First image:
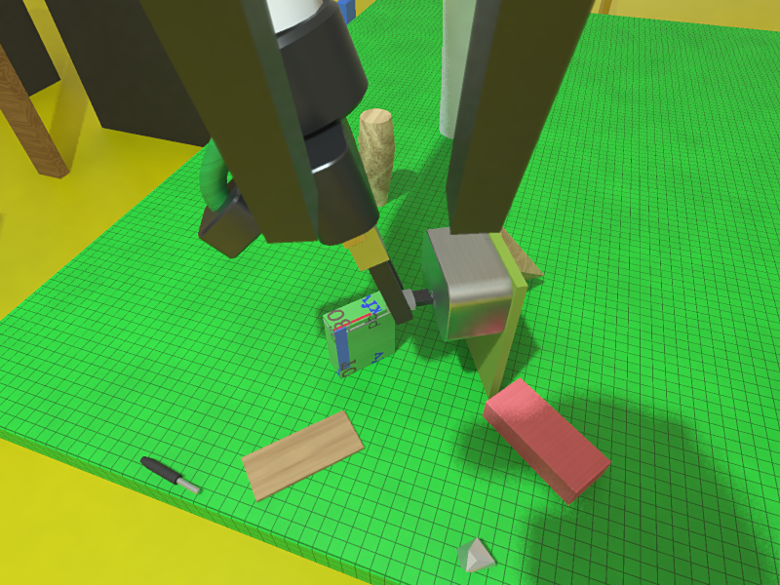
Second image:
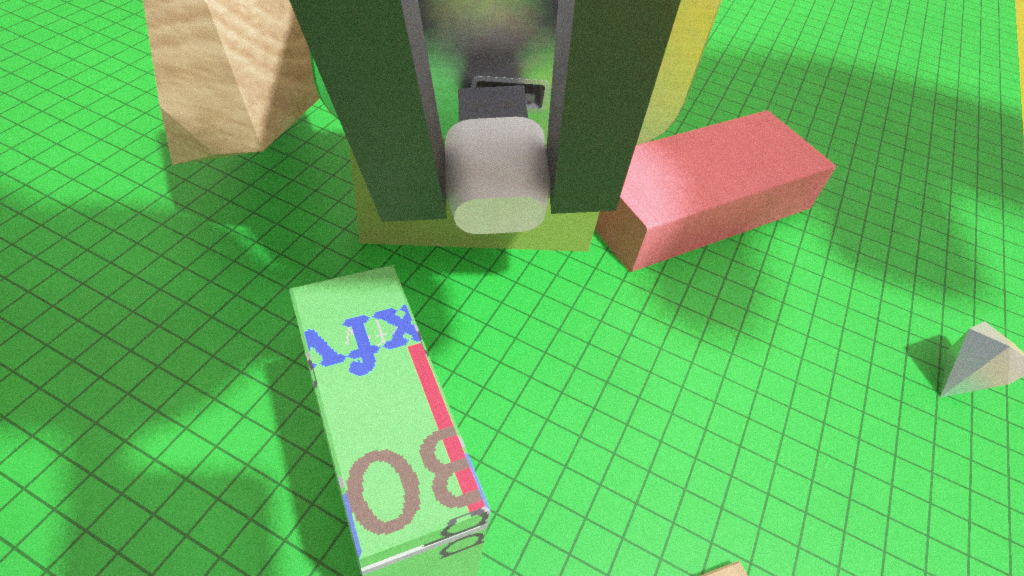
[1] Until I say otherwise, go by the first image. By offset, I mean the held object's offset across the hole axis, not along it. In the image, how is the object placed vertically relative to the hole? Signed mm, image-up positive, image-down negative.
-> +2.7 mm
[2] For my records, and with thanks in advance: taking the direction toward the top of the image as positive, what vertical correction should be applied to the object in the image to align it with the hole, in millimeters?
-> -2.7 mm
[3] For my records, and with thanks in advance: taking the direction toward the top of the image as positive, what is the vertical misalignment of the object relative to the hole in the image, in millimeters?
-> +2.7 mm
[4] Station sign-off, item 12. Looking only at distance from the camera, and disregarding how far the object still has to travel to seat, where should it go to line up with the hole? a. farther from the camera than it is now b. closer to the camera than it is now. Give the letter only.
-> b
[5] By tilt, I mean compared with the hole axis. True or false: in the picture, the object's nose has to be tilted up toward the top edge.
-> False
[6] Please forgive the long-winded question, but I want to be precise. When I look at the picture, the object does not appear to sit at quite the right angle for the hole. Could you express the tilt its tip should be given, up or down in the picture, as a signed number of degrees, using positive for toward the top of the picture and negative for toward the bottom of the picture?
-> -2°
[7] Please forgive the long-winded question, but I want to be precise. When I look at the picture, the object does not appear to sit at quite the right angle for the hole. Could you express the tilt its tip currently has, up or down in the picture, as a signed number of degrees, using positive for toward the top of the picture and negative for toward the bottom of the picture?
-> +2°
